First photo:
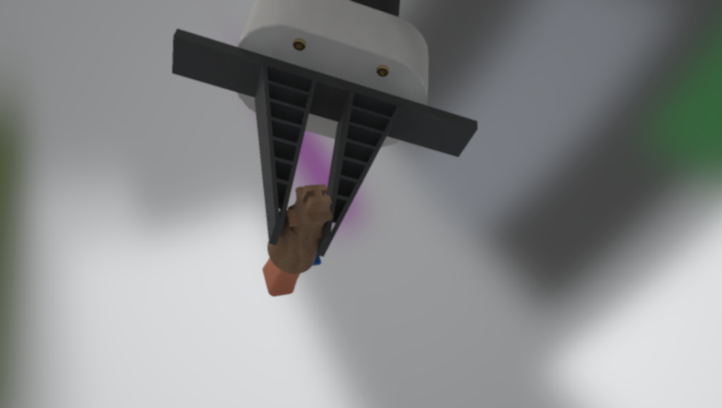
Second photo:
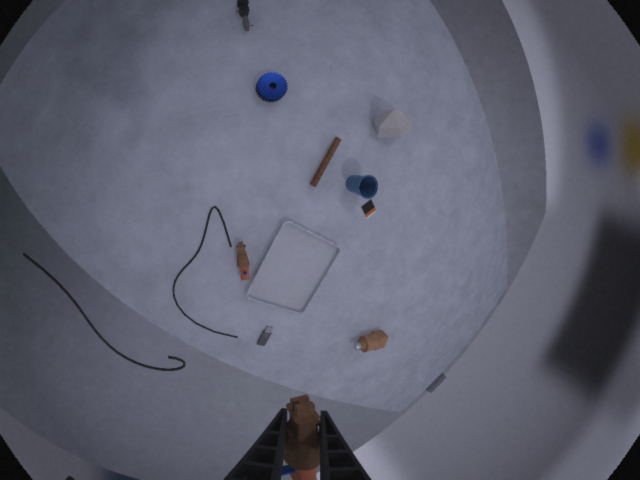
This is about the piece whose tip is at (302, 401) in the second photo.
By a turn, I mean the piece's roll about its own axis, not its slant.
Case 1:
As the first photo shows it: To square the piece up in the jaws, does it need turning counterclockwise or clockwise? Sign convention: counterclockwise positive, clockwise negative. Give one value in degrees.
-25
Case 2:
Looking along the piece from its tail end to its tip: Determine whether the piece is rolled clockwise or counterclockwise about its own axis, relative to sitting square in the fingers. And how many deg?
25 degrees clockwise
